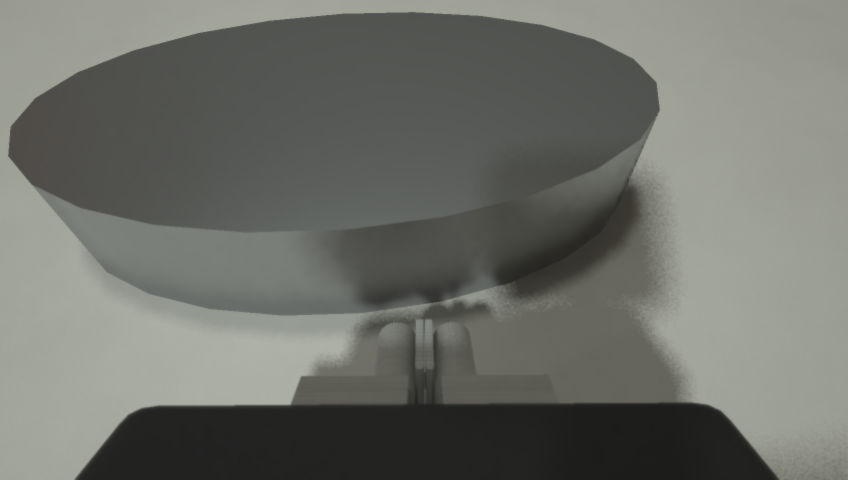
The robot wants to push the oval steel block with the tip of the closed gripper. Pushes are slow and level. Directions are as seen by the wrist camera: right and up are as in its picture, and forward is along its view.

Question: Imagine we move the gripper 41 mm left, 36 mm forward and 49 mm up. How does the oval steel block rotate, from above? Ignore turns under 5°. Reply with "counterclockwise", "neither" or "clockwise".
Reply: clockwise

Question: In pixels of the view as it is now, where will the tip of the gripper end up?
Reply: (281, 161)

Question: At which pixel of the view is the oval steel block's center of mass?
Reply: (351, 155)

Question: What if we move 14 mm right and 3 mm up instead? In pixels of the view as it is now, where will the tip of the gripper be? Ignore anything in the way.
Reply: (487, 347)

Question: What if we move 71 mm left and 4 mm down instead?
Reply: (102, 380)
